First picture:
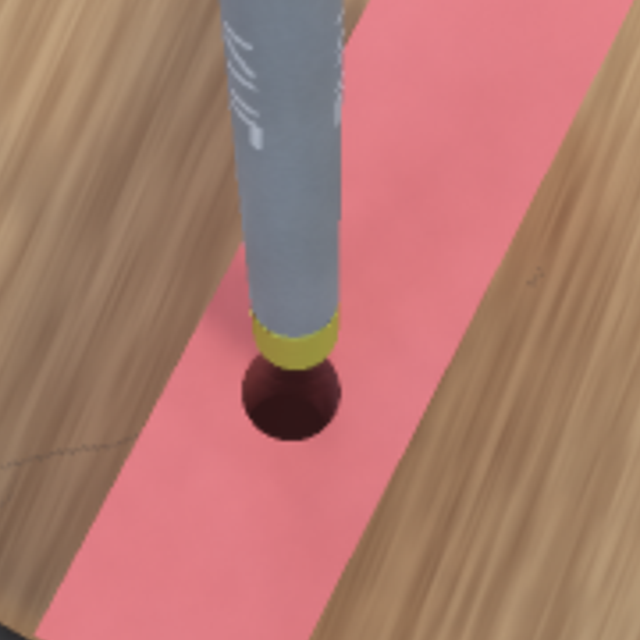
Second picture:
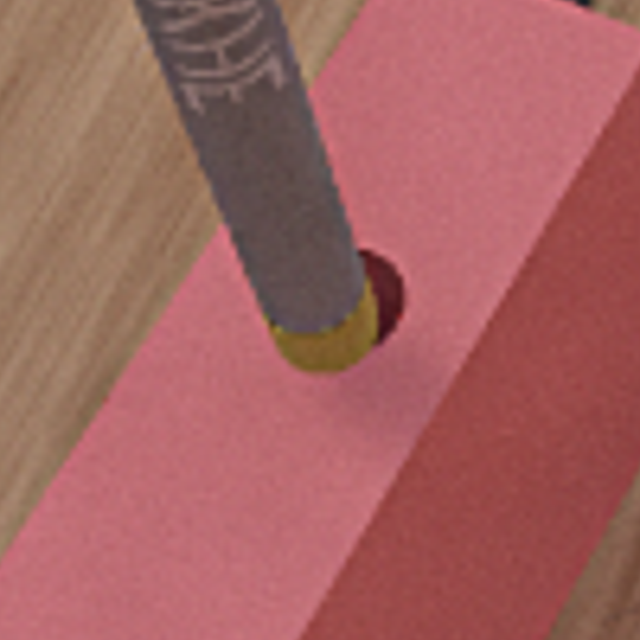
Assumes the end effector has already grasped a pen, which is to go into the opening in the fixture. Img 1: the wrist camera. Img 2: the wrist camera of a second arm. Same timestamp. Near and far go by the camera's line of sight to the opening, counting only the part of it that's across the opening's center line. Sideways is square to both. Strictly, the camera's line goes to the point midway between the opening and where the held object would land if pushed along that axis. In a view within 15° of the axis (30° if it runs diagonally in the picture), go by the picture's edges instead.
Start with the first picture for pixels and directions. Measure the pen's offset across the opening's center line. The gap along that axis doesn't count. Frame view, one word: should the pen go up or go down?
down

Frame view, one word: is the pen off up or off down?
up

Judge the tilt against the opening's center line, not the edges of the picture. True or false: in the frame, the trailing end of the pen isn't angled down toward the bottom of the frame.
True

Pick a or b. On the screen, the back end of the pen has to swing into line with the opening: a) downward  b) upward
a

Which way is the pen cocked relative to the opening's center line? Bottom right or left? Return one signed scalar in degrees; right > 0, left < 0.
2

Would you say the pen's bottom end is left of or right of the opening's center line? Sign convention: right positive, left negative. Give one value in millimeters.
0
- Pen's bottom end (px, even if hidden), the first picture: [296, 332]
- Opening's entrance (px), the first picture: [291, 391]
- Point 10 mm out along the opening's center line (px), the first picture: [292, 378]
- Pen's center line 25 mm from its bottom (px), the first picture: [292, 243]
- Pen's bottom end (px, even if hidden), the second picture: [326, 328]
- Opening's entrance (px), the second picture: [344, 301]
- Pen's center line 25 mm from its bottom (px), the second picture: [285, 216]
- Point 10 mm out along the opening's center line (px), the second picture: [326, 240]
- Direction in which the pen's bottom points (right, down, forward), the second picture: [-0.05, 0.42, 0.91]
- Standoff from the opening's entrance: 5 mm
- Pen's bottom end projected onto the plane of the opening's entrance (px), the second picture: [336, 359]
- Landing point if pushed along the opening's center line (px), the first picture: [294, 340]

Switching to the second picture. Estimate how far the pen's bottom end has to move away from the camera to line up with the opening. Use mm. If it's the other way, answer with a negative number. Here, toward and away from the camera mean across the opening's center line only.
5

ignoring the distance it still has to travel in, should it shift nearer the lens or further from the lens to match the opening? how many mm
further from the lens, 5 mm
